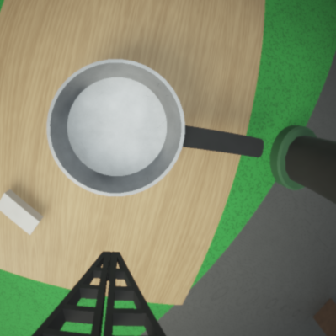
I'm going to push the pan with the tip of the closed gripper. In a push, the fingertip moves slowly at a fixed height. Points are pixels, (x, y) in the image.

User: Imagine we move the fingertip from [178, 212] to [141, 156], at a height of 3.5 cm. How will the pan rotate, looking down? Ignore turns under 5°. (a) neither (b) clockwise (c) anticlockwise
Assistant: a
